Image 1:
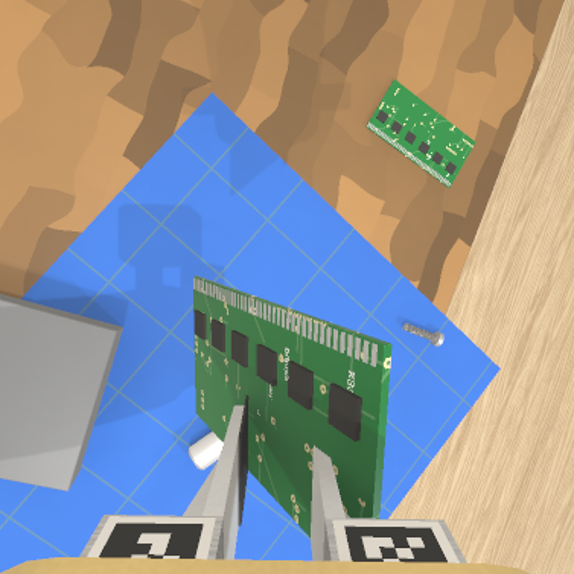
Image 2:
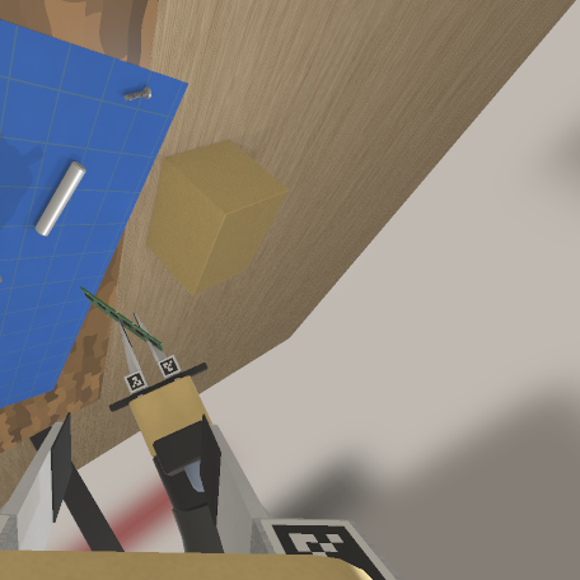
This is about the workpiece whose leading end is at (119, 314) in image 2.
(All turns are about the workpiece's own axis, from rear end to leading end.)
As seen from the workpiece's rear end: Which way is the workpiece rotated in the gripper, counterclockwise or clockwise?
Clockwise

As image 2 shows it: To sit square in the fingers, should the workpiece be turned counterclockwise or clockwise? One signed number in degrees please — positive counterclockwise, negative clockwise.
-30

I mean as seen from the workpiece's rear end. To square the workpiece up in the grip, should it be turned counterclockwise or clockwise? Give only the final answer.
Counterclockwise
